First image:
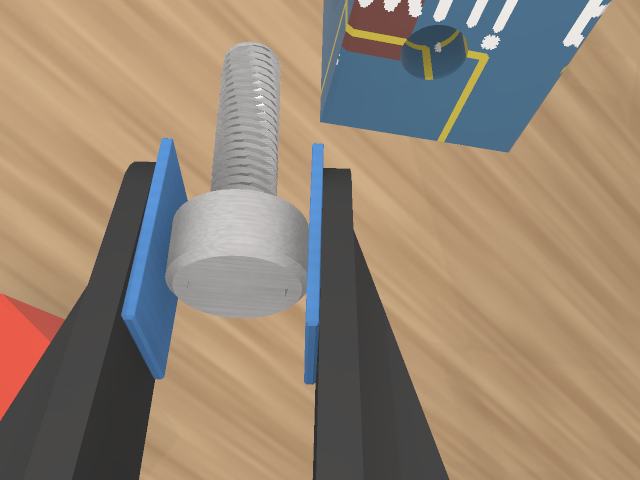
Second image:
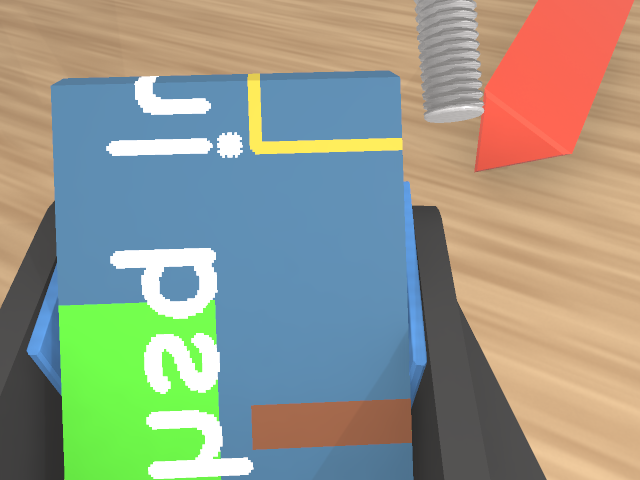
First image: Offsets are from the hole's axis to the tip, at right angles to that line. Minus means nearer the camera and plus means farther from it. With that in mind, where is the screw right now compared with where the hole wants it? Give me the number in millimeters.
+1 mm
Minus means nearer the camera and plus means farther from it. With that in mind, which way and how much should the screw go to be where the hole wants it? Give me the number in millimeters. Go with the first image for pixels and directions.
-1 mm
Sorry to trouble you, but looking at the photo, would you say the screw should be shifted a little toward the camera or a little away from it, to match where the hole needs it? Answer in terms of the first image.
toward
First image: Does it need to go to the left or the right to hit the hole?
right
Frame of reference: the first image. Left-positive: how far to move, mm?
-31 mm
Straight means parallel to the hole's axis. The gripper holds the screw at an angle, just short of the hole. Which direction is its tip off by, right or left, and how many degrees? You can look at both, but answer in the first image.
Left, 2 degrees
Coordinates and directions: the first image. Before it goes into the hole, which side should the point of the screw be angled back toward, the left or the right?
It should be angled back toward the right.
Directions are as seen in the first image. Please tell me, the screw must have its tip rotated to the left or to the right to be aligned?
To the right.
